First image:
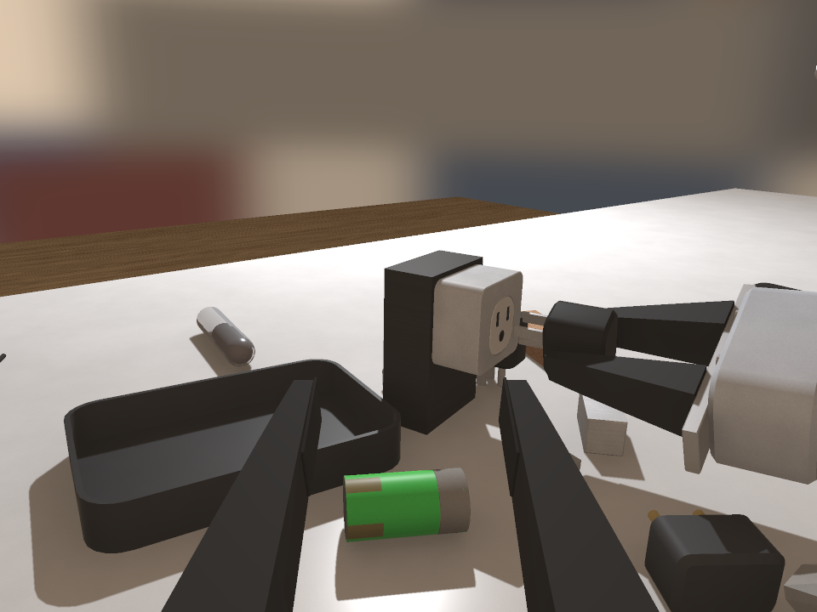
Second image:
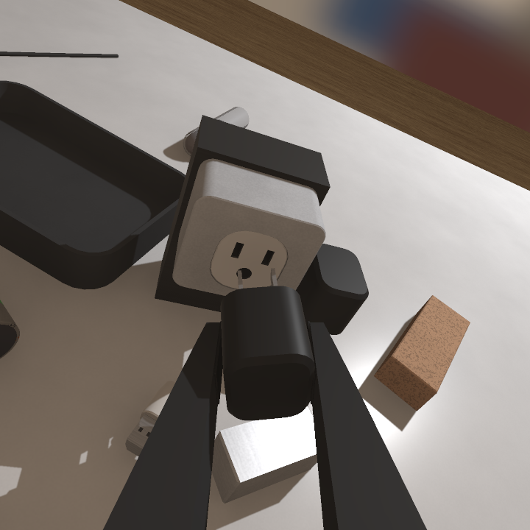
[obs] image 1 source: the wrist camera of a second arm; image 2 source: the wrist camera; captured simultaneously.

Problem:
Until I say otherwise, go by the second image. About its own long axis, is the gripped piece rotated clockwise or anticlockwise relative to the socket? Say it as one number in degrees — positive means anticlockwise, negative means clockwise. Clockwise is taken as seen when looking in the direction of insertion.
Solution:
20
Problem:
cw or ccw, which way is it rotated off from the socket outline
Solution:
ccw
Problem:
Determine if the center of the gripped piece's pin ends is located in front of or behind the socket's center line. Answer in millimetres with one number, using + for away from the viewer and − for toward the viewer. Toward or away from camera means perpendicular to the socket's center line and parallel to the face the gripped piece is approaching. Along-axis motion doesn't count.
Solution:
3.6
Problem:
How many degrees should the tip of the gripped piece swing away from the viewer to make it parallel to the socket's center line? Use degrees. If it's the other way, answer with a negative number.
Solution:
1
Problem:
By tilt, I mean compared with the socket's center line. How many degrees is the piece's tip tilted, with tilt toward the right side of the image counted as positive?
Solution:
-4°
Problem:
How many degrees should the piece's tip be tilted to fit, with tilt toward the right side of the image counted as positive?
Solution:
4°
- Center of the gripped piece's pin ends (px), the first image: (518, 330)
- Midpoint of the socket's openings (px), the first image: (502, 325)
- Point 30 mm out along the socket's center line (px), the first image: (555, 337)
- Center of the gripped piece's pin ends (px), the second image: (256, 283)
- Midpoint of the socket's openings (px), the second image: (248, 263)
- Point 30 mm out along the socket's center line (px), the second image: (249, 320)
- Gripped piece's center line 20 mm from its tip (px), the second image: (261, 323)
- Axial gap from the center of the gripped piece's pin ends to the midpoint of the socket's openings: 8.0 mm
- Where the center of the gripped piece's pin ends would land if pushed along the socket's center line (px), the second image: (255, 269)
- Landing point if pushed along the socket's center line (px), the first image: (505, 327)
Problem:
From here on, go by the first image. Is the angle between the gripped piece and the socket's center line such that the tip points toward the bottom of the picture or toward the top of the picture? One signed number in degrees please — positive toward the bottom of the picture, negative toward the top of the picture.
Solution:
1
